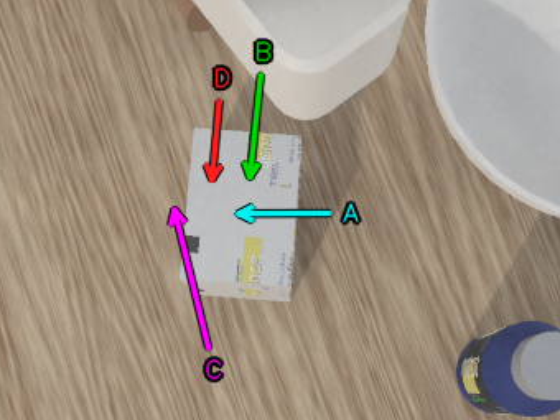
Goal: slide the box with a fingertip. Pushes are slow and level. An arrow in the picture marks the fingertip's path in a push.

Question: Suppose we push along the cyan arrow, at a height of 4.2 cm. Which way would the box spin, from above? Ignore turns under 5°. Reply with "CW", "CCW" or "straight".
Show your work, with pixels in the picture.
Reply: The push goes from (329, 213) to (238, 213).
In the picture, it goes mostly left.
The center of mass is at (245, 220). Projected to the push's height, it's at (243, 213).
The push's line passes through the center of mass.
Pushing left, through the center of mass, slides it with almost no turn.
Answer: straight
